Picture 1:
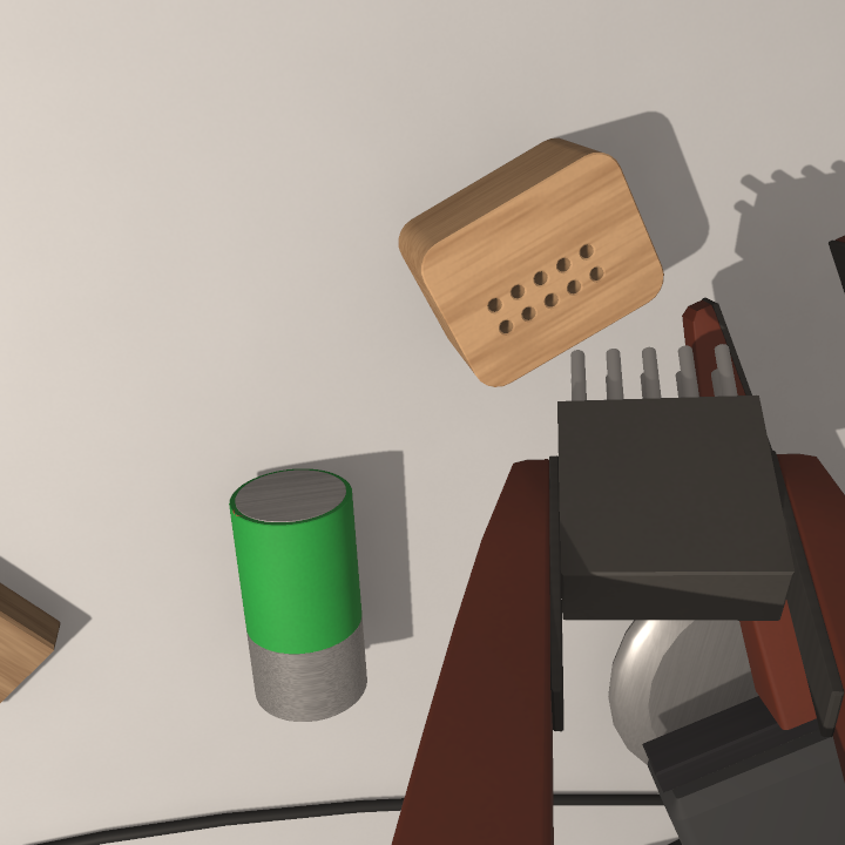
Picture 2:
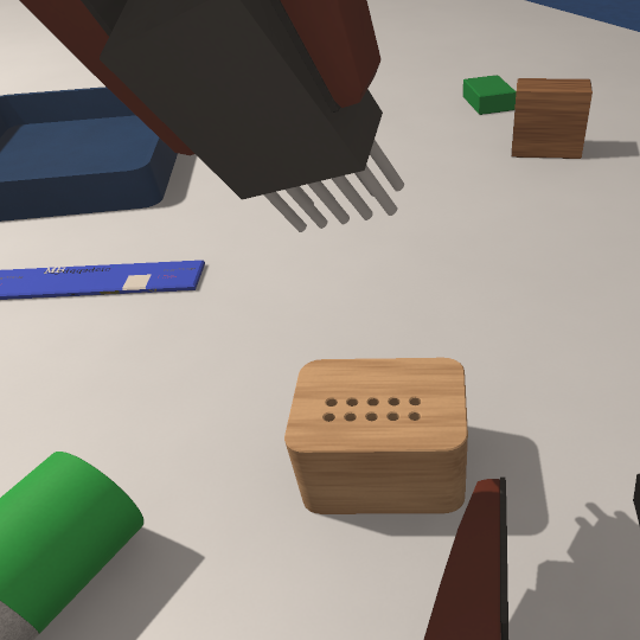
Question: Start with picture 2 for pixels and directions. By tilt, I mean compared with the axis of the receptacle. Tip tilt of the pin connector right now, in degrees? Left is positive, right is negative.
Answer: -28°
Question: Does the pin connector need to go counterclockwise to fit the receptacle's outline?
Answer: Yes
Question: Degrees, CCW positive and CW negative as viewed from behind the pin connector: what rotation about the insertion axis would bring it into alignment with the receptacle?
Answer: 19°
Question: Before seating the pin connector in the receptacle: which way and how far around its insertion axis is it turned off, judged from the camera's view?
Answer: clockwise 19°
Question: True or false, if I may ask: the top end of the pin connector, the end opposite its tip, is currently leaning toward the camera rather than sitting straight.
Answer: True
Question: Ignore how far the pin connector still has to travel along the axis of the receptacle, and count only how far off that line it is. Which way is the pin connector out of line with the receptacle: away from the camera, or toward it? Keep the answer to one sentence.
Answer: It is out of line away from the camera.
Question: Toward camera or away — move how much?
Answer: 2 mm toward the camera.
